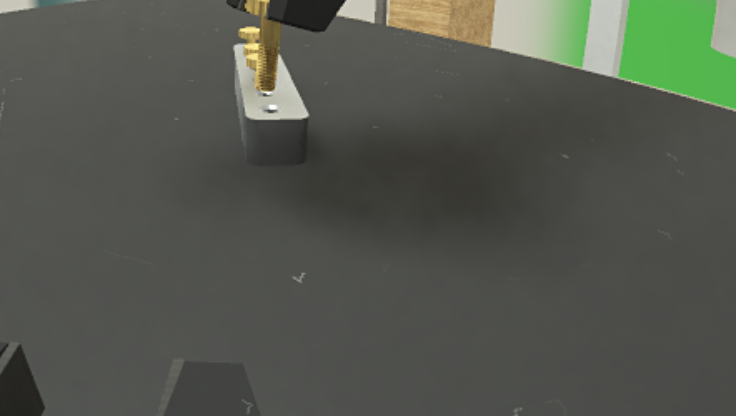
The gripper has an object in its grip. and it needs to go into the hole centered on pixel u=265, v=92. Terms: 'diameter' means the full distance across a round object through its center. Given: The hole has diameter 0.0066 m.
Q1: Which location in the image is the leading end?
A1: (264, 88)
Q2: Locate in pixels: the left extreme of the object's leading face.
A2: (254, 87)
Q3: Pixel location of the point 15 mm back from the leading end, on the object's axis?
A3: (269, 38)
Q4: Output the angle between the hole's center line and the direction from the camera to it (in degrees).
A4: 72°
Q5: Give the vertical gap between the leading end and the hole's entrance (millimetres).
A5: 28.1 mm
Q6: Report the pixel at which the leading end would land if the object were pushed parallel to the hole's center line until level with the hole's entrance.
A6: (263, 176)
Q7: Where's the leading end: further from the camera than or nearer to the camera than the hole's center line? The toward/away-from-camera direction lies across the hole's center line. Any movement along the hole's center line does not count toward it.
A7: Nearer
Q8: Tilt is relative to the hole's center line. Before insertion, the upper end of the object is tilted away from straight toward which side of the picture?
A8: Right
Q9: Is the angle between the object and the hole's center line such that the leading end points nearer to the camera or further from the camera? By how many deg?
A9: Hard to tell from this view: probably between 6° nearer and 23° further. A closer look or another angle would help.
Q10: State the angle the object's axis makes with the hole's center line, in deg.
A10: 7°
